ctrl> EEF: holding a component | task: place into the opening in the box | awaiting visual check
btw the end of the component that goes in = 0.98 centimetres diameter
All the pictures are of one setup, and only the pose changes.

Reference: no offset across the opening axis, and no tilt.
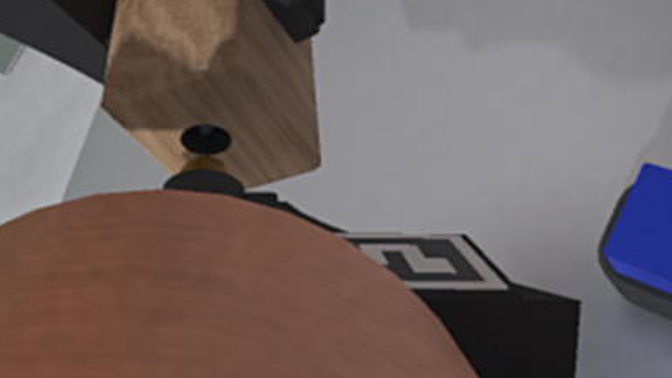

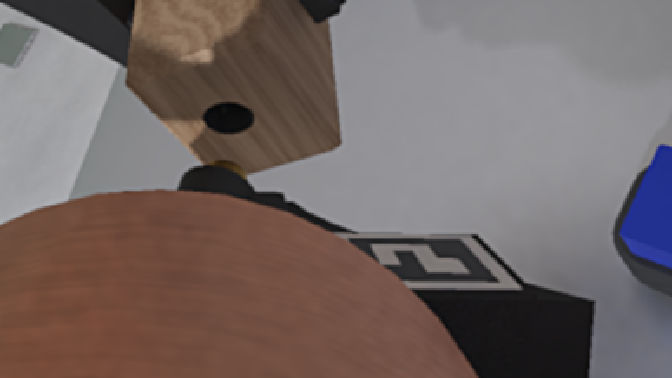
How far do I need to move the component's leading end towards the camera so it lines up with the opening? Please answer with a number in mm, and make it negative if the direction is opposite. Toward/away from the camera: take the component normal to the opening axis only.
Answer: 4
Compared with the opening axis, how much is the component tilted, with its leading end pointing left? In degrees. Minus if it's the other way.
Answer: -15
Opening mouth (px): (228, 118)
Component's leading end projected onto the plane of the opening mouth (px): (228, 130)
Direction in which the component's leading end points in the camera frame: [0.27, -0.62, 0.74]

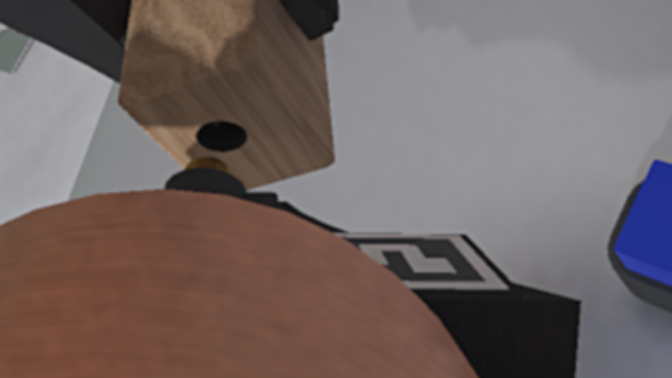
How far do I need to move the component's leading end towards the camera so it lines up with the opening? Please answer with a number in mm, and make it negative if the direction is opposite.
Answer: 0
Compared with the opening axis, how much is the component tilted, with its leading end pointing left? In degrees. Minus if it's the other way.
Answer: -3
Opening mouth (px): (221, 136)
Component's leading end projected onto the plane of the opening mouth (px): (209, 137)
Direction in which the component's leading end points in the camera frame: [0.05, -0.72, 0.69]

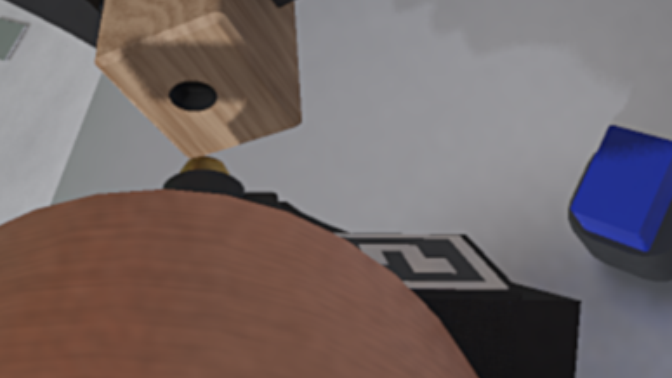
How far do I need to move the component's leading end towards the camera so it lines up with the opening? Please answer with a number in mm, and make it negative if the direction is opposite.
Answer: -2
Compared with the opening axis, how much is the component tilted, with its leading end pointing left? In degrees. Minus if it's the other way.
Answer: 0
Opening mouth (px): (193, 96)
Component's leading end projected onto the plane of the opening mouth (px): (208, 90)
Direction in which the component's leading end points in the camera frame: [0.01, -0.76, 0.65]

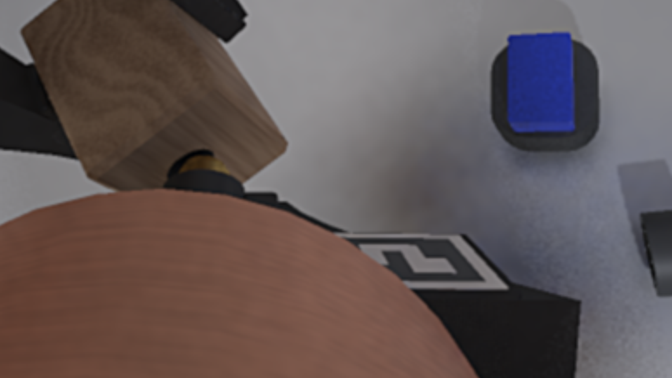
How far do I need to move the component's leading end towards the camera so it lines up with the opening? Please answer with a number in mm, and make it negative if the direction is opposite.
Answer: -3
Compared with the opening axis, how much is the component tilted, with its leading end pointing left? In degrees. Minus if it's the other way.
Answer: -26
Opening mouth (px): (190, 166)
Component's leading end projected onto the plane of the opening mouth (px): (197, 154)
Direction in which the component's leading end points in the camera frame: [0.01, -0.76, 0.65]

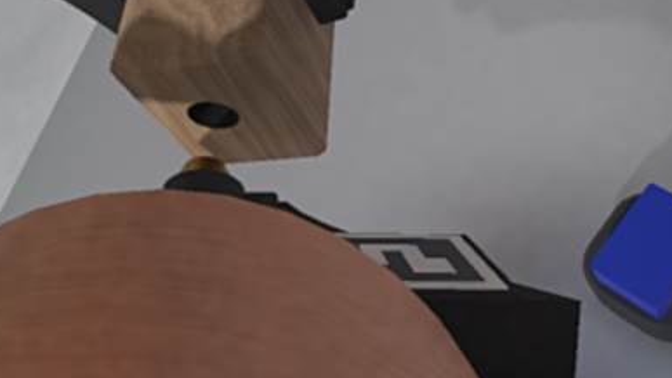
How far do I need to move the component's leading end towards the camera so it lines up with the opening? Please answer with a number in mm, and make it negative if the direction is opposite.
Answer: 5
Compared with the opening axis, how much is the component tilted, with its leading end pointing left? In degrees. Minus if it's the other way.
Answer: 5
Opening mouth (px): (213, 115)
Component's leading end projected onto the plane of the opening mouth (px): (211, 129)
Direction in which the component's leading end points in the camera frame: [0.01, -0.76, 0.65]
